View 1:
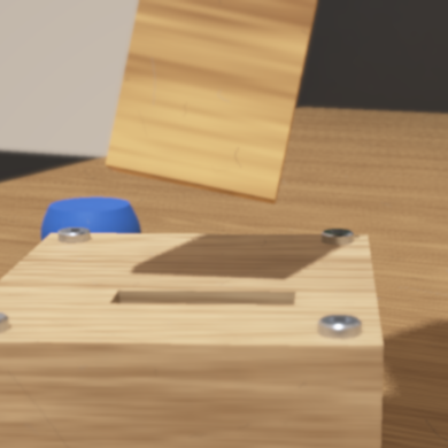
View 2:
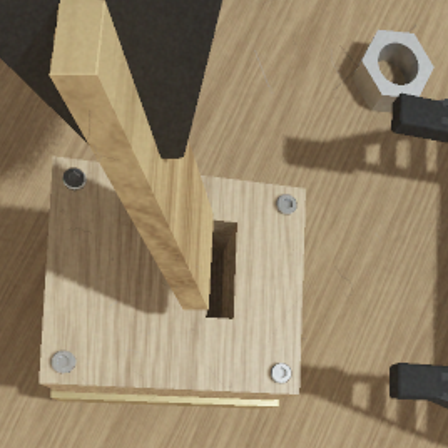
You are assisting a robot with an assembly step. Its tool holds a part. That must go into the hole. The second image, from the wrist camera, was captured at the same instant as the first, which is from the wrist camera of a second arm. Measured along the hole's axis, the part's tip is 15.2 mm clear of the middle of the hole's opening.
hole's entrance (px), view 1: (204, 297)
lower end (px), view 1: (191, 185)
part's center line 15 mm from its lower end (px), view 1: (212, 85)
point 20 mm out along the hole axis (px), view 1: (201, 160)
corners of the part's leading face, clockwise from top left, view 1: (104, 165), (274, 200), (275, 204), (111, 170)
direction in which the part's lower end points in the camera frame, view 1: [-0.20, 0.98, 0.02]
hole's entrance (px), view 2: (221, 269)
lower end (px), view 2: (198, 261)
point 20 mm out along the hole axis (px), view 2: (231, 250)
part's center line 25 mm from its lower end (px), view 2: (175, 208)
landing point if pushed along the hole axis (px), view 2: (194, 275)
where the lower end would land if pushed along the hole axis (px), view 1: (194, 284)
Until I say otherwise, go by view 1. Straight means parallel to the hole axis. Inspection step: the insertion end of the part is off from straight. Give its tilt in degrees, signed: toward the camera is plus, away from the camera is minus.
15°
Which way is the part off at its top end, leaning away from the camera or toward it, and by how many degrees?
Away from the camera, 15°
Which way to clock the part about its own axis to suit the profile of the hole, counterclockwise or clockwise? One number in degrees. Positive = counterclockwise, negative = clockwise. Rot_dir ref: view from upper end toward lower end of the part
0
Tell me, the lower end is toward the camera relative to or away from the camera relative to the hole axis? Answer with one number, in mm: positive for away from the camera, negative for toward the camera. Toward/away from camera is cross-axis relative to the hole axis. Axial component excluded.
7.4
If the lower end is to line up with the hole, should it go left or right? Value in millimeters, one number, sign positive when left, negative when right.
-1.4
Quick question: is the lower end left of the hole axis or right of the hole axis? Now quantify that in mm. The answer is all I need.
1.4 mm left
